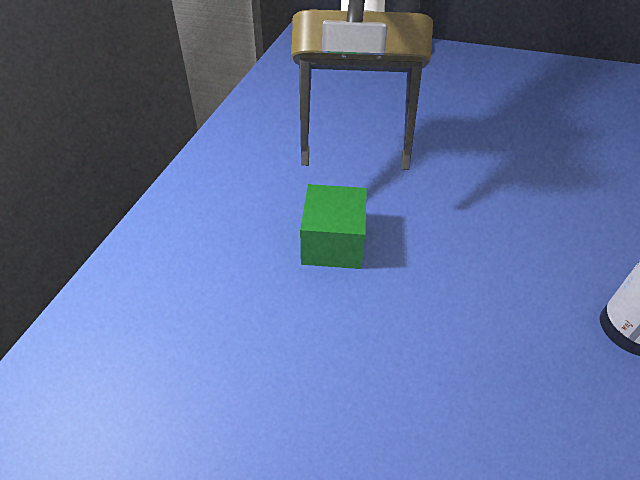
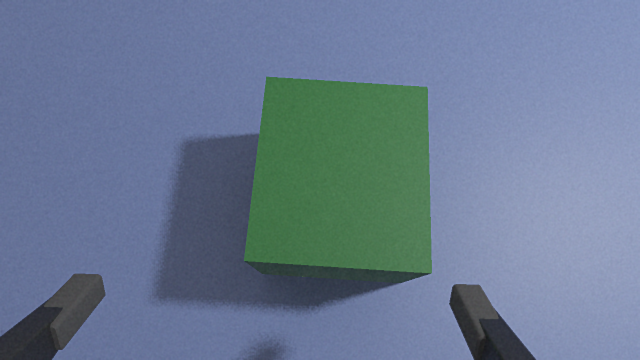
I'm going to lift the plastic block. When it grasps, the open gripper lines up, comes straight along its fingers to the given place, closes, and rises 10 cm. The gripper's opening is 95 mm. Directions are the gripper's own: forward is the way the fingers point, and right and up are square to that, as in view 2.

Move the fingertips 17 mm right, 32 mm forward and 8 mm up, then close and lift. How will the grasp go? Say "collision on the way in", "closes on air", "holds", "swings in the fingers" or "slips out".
holds
